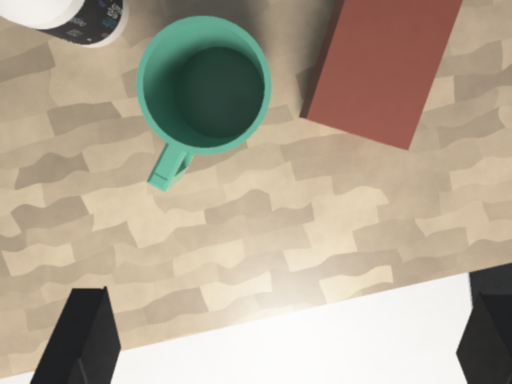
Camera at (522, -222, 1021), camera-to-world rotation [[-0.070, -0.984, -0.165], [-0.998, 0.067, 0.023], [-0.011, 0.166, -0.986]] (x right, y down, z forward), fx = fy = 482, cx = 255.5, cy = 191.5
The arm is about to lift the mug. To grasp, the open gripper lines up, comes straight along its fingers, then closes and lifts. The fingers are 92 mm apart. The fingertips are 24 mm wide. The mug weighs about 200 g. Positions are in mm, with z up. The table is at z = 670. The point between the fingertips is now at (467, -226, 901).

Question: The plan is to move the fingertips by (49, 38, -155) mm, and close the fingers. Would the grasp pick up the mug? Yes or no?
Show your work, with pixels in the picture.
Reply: Open fingertips: (119, 123) and (282, 125)
Their height above the table: 77 mm
Way in: clear.
The fingers overlap it by 23 mm from their tips.
Width at the pads: 66 mm
Once gripped, the pads press on it about 5° from head-on.
Weight: about 200 g
Center of mass: (209, 100)
The pads can hold that.
Answer: Yes
